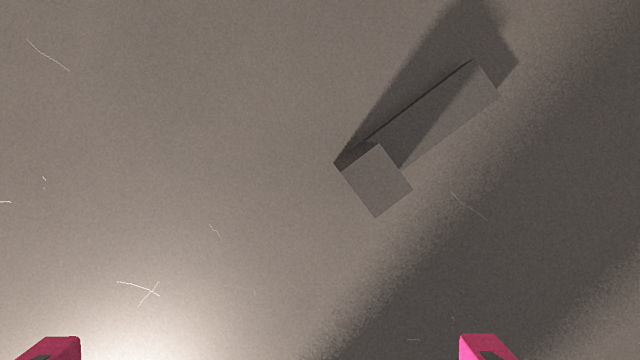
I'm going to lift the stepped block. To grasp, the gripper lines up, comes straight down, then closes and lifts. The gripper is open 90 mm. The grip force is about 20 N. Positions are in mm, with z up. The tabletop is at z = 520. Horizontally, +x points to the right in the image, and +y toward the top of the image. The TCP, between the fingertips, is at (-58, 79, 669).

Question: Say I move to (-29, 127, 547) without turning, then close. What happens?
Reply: It slips out as the fingers close.
